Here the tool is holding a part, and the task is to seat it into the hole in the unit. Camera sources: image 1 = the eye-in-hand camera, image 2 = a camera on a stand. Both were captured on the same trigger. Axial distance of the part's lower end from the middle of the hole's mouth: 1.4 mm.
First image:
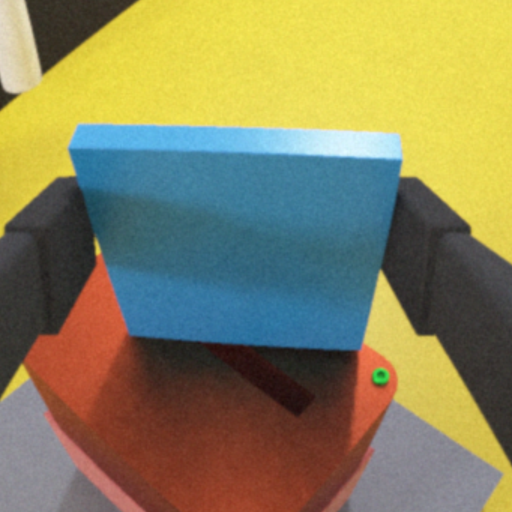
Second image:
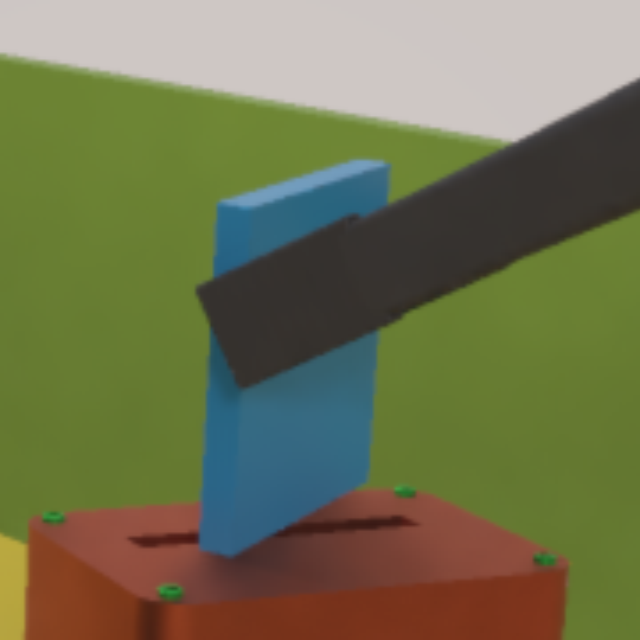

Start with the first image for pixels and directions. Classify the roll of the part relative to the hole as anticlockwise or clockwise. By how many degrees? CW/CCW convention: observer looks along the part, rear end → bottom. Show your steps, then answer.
Across its bottom, its midline runs from [132, 324] to [361, 338]
Matched to the hole, that would run from [163, 273] to [338, 399]
So it's rolled about 36° anticlockwise
Answer: 36 deg anticlockwise
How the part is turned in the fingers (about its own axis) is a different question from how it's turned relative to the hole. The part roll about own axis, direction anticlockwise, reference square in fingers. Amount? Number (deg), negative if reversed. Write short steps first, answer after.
Across its bottom, its midline runs from [132, 324] to [361, 338]
Square in the fingers, that would run from [130, 334] to [360, 329]
So it's rolled about 6° clockwise
Answer: -6
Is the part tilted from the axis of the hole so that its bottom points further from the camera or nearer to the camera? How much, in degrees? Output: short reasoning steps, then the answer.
Bottom at [244, 332]
50 mm back along its center line: [235, 189]
If it were straight, that would be at [247, 186]
The difference has a component of 3.1 px nearer to the camera
At about 3.88 px/mm, that's 3.1 / 3.88 = 0.8 mm
Its rear end leans asin(0.8 / 50) = 1° that way, so its bottom points further from the camera
Answer: 1 deg further
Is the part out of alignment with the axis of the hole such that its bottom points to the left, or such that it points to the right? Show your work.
Bottom at [244, 332]
50 mm back along its center line: [235, 189]
If it were straight, that would be at [247, 186]
The difference has a component of 12.2 px to the left
At about 5.51 px/mm, that's 12.2 / 5.51 = 2.2 mm
Its rear end leans asin(2.2 / 50) = 3° that way, so its bottom points to the right
Answer: right
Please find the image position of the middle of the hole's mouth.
[215, 338]
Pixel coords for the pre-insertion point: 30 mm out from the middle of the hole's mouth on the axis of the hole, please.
[211, 262]
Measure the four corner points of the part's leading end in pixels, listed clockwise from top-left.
[134, 313], [360, 327], [361, 350], [129, 335]
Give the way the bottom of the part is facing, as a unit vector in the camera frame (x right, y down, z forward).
[0.05, 0.67, 0.74]
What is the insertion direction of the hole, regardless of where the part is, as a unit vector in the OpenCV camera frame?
[0.01, 0.69, 0.73]
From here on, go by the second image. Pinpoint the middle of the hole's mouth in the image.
[276, 531]
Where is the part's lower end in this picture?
[287, 514]
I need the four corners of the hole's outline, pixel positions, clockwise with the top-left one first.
[124, 537], [401, 515], [421, 525], [142, 547]
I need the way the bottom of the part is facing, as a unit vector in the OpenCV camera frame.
[-0.05, 0.96, 0.27]
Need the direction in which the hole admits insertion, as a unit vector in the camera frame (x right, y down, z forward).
[-0.05, 0.97, 0.22]
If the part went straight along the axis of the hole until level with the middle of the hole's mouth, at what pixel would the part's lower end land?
[286, 522]
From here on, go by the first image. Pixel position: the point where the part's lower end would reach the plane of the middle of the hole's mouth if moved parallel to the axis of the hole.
[244, 335]
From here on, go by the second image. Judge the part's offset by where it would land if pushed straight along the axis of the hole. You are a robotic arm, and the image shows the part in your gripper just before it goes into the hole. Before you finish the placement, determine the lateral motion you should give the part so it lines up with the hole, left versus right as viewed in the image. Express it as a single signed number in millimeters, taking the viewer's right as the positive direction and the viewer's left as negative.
-1.8 mm
